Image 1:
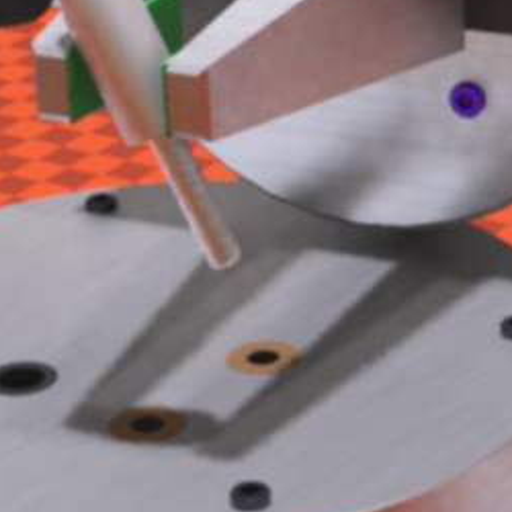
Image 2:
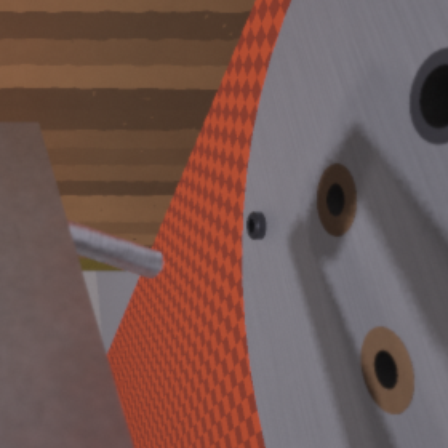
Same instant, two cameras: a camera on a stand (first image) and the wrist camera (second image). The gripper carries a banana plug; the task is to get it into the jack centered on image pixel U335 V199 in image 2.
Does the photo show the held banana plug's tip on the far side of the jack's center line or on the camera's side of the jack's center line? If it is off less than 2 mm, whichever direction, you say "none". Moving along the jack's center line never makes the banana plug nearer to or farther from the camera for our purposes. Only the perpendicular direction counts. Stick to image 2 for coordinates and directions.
far side
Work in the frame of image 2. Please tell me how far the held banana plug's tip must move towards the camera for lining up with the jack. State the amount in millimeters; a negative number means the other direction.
6.6
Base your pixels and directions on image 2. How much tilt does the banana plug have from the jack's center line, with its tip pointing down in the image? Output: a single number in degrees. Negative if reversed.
17
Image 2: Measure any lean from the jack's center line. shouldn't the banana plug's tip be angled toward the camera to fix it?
yes
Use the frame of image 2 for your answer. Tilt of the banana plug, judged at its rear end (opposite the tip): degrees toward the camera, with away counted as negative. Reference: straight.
17°
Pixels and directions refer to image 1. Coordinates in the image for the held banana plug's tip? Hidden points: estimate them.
(228, 262)
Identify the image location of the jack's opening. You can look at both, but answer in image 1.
(147, 424)
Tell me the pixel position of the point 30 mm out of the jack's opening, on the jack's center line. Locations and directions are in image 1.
(132, 191)
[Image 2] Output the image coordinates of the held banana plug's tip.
(157, 266)
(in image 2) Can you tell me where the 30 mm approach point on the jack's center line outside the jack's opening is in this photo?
(102, 199)
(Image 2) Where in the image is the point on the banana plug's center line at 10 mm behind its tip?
(94, 244)
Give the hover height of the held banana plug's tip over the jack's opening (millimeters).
21.4
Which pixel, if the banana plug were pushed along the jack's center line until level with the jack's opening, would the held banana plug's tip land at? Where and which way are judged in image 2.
(312, 266)
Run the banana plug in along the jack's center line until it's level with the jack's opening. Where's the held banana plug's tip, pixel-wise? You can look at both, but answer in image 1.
(237, 429)
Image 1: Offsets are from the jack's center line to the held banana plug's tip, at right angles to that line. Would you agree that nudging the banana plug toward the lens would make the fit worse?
Yes
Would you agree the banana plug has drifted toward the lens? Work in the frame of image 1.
Yes
